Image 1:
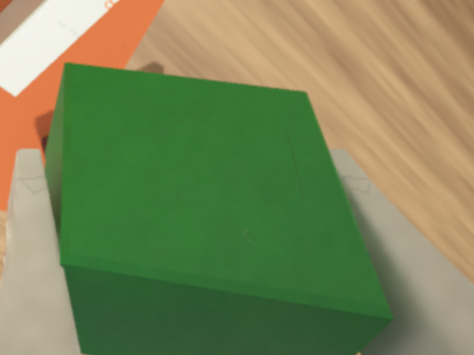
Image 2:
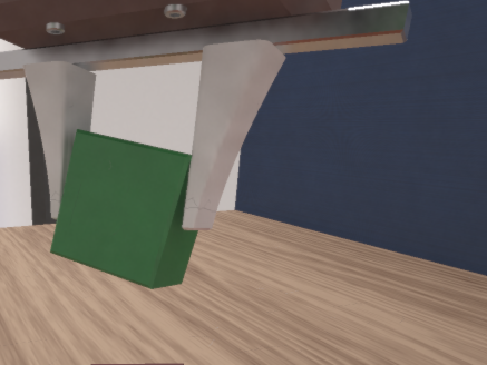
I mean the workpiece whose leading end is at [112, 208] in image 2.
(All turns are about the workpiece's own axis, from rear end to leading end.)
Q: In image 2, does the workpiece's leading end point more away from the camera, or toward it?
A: Toward
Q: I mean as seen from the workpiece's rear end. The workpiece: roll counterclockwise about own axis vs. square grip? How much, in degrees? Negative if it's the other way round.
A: 11.0
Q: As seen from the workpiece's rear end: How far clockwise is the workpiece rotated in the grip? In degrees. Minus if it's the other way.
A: -11.0
